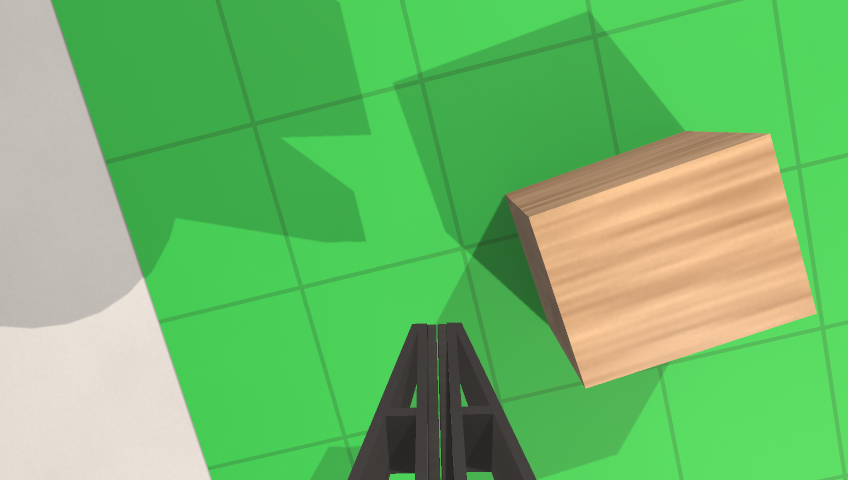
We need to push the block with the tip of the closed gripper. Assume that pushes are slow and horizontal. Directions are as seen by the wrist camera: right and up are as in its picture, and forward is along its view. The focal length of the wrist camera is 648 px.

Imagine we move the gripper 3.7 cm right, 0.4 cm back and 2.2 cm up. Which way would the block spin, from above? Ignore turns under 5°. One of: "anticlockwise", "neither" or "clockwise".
clockwise
